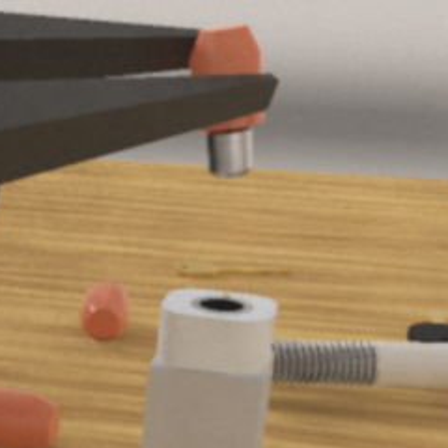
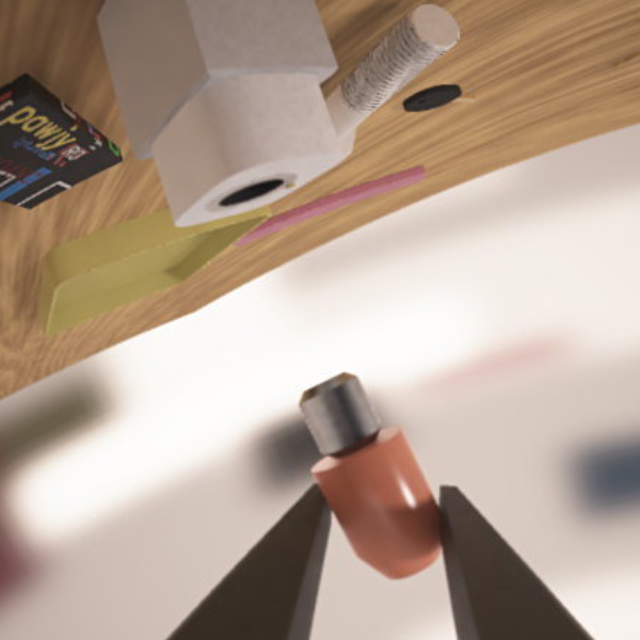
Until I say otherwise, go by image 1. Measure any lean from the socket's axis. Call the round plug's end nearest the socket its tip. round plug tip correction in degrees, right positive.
-9
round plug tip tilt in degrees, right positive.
9
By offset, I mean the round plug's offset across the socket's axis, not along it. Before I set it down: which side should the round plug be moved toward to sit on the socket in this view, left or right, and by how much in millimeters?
Right, 2 millimeters
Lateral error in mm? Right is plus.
-2 mm
